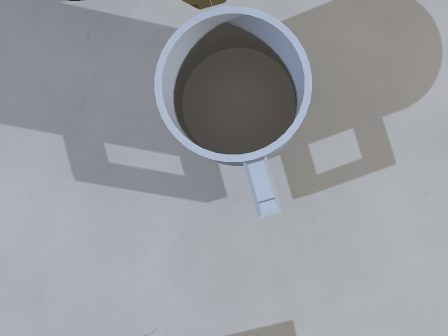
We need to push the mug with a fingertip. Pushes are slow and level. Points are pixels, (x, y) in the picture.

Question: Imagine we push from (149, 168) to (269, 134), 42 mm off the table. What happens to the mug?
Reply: It slides, and turns counterclockwise by about 40° (seen from above).
